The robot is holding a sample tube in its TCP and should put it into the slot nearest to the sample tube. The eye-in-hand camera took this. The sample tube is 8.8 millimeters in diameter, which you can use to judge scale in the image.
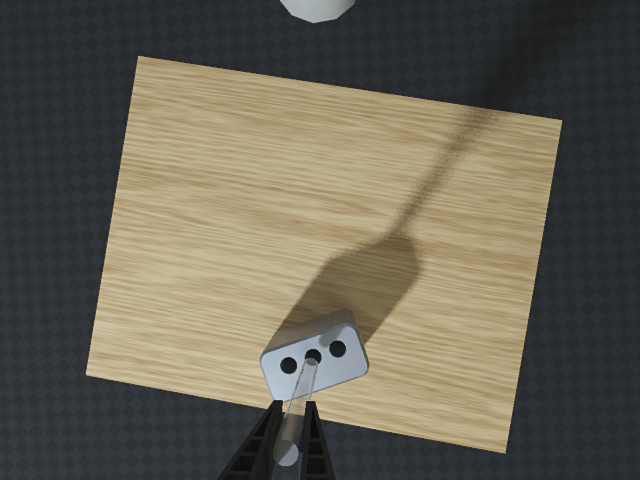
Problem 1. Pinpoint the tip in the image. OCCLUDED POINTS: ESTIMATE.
(310,364)

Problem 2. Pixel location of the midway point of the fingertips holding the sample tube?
(294,416)

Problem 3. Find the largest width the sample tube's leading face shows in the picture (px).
14 px

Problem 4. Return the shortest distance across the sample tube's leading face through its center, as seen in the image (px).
14 px

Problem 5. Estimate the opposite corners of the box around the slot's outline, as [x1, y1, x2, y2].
[304, 348, 321, 365]

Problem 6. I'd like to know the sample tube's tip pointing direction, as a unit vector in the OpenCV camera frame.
[0.07, 0.00, 1.00]

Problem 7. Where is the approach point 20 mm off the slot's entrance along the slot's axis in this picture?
(311,369)

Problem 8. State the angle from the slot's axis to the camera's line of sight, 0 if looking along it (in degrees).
19°

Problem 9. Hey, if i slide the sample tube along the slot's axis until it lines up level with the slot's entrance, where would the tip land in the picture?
(311,359)

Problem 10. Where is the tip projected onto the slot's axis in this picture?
(312,362)

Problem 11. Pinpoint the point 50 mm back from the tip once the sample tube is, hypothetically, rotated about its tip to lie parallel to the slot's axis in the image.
(303,405)

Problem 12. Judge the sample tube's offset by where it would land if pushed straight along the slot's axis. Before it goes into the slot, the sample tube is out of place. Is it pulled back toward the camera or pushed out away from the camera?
Pushed out

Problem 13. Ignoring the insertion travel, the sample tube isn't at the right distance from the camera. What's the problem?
It's too far from the camera.

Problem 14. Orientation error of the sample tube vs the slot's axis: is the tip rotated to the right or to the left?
right

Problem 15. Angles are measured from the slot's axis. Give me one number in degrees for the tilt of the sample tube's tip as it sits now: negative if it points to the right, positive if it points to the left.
-2°

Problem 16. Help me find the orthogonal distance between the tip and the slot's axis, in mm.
1.7 mm
